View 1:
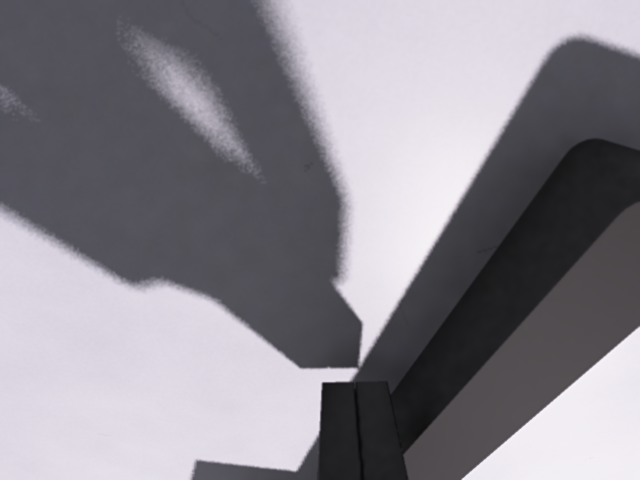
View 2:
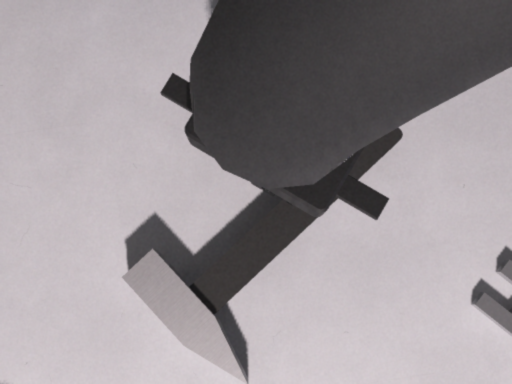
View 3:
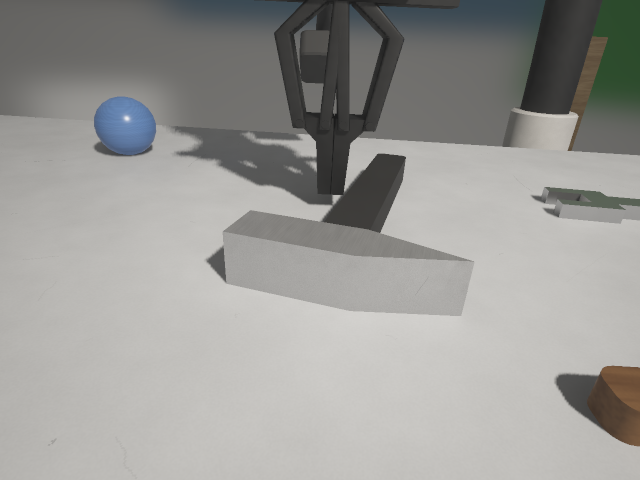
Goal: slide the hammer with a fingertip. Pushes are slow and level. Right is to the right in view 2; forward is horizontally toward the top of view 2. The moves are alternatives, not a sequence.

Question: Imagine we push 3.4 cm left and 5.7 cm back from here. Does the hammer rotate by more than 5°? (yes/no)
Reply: yes

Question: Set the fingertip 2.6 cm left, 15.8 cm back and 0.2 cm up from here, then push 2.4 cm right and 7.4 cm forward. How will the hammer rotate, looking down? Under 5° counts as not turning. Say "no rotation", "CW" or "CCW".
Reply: CCW

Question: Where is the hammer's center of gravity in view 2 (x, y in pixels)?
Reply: (194, 300)

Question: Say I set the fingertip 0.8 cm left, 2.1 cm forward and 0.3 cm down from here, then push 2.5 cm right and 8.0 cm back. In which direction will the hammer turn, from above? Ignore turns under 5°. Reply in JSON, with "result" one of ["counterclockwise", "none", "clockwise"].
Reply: {"result": "clockwise"}

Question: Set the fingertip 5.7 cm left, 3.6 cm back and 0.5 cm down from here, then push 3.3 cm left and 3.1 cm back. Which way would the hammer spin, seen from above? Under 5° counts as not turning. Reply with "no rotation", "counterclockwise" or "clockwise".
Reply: counterclockwise

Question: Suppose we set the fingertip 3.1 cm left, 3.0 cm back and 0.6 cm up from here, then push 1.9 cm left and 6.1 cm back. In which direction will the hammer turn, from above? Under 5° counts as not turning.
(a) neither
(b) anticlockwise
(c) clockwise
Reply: c

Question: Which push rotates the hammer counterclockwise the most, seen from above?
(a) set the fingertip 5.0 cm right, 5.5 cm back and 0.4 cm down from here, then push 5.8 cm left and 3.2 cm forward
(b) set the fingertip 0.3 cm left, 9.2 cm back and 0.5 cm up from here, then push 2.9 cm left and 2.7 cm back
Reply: (a)

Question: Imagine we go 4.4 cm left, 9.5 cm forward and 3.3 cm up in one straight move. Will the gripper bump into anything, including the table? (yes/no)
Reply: no

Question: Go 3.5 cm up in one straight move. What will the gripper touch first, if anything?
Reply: Nothing
